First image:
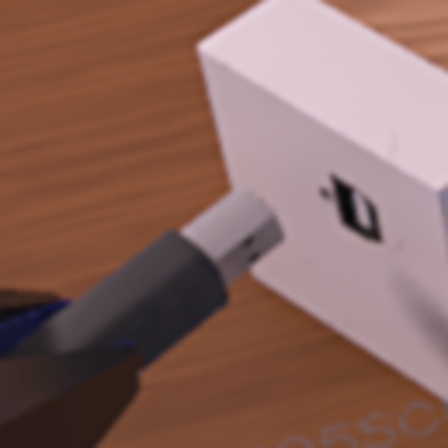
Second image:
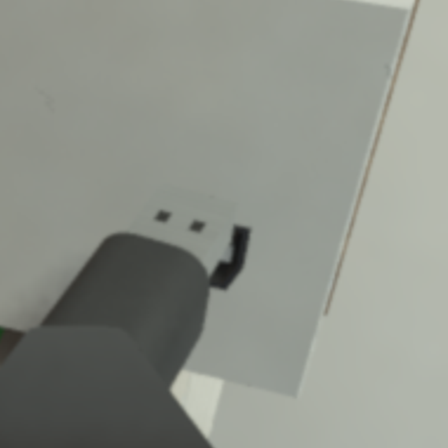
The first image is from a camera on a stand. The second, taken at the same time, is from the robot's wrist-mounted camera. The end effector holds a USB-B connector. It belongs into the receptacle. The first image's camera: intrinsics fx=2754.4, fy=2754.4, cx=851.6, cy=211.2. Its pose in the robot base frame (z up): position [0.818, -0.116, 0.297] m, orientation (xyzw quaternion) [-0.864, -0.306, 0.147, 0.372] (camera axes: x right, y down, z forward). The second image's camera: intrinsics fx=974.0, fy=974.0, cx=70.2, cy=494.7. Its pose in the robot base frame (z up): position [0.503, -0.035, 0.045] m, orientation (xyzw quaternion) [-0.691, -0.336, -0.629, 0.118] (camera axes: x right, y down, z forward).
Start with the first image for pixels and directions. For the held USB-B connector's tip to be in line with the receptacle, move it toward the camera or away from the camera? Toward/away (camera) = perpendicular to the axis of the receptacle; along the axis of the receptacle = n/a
toward
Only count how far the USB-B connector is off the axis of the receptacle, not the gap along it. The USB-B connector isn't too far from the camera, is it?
Yes, it is.
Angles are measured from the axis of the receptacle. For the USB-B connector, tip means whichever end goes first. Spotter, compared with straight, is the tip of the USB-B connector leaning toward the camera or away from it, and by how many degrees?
Toward the camera, 6°
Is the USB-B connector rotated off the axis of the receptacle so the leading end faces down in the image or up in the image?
up
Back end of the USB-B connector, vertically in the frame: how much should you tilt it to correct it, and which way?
2°, up
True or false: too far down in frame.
False
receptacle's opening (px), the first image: (357, 212)
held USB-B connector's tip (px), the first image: (265, 214)
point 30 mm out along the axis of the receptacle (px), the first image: (195, 329)
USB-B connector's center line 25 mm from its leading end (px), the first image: (128, 321)
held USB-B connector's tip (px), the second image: (195, 223)
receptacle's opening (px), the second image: (202, 252)
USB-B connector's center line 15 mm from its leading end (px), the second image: (140, 307)
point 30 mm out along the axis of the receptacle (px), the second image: (128, 437)
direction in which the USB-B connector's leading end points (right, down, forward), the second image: [0.42, -0.69, 0.60]
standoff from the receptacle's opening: 8 mm
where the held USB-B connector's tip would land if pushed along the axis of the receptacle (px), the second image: (214, 177)
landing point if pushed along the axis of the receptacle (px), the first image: (310, 182)
